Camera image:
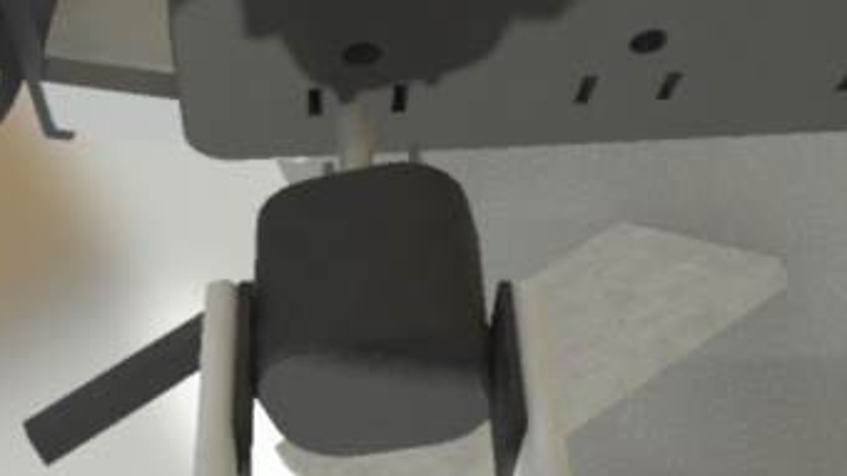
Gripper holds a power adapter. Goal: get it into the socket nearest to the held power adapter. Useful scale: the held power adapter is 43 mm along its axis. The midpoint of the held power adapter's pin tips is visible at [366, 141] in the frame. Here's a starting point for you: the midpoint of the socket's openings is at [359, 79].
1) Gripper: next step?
Swing the power adapter's back end 2.7° right and 12.5° away from the camera, pivoting on its leading end. Twist it 18.0° clockwise, as seen from its back end. Then push it straight in.
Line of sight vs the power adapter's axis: 45.2°
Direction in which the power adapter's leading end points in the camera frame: [0.00, -0.82, 0.57]
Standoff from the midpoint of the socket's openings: 10.5 mm
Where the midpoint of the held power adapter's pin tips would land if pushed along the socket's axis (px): [359, 79]
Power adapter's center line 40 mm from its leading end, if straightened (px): [392, 407]
